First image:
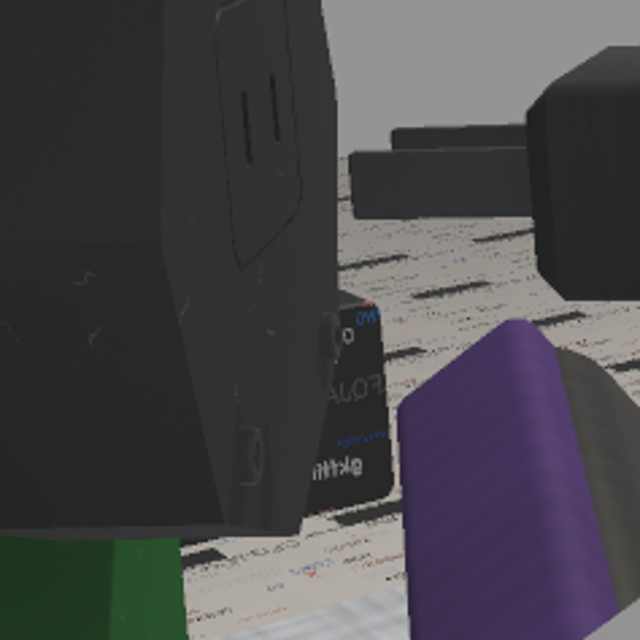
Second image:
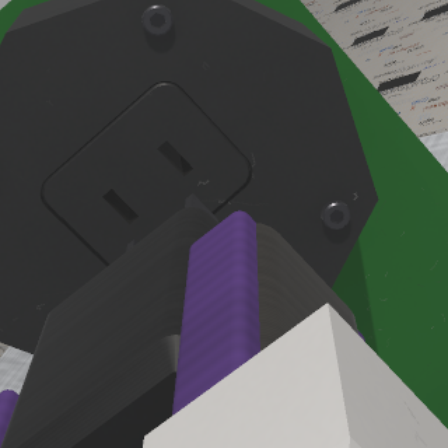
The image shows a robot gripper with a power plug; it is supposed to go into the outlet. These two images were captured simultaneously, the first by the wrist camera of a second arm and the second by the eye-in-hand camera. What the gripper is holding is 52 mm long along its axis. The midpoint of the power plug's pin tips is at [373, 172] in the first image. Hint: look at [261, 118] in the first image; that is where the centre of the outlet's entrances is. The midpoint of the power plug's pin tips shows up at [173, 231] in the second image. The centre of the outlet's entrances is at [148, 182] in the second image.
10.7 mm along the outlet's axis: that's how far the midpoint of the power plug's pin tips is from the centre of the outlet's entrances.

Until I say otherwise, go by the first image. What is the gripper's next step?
Swing the power plug's back end 9° away from the camera, pivoting on its tip. Shift the power plug 6 mm up in the image and 1 mm towards the camera. Then push it straight in.
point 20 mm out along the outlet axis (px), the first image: [463, 106]
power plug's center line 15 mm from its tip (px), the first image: [521, 168]
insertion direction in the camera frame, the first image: [-0.98, 0.06, 0.18]
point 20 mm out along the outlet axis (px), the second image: [151, 228]
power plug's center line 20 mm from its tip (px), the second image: [162, 302]
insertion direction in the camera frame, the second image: [-0.14, -0.18, 0.97]
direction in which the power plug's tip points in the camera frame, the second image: [-0.01, -0.28, 0.96]
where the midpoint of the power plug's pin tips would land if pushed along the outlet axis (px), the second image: [169, 206]
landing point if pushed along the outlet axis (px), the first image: [266, 177]

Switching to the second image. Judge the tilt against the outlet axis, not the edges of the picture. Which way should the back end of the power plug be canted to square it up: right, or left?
It should be canted right.
